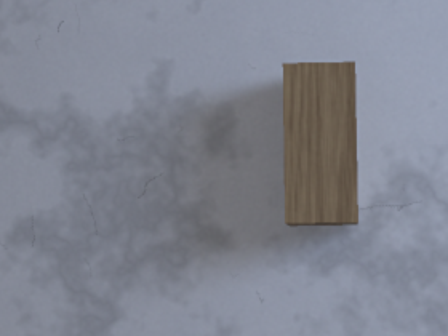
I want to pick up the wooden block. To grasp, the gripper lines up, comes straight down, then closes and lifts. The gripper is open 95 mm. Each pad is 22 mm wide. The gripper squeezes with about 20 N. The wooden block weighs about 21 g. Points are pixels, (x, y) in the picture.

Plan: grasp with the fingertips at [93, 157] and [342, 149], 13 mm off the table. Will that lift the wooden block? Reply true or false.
false
